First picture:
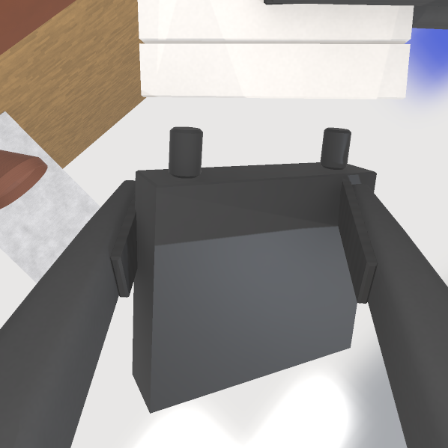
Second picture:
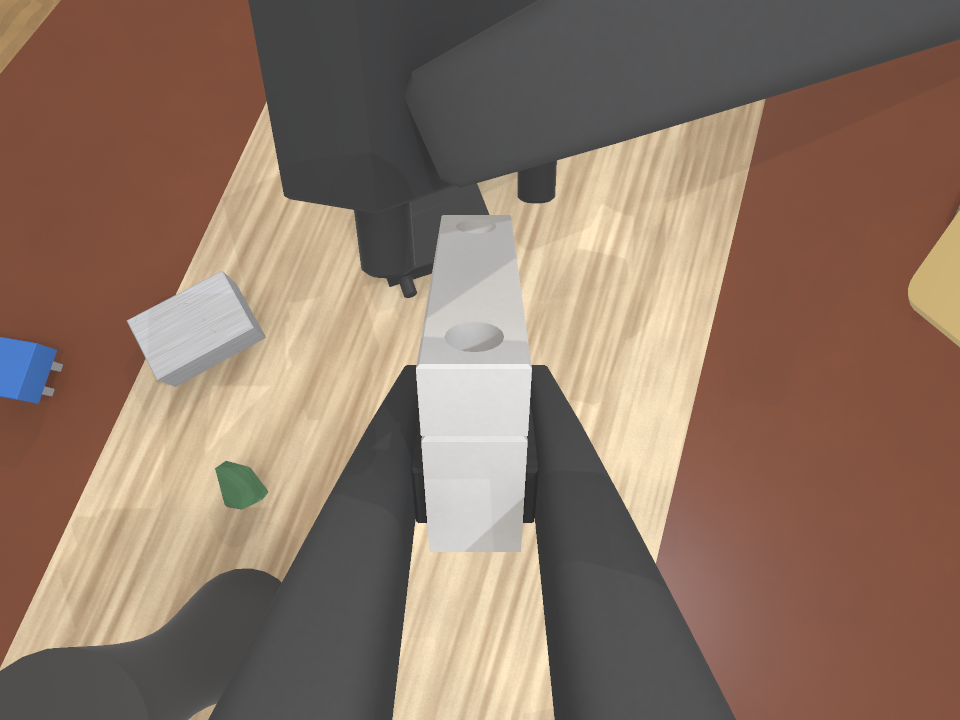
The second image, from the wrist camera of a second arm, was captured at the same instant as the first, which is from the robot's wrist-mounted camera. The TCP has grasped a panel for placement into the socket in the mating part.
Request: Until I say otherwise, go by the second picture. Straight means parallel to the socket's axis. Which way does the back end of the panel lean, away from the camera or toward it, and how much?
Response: Away from the camera, 4 degrees.
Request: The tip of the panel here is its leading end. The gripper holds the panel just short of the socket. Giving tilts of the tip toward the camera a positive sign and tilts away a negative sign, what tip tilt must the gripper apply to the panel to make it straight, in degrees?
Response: -4°
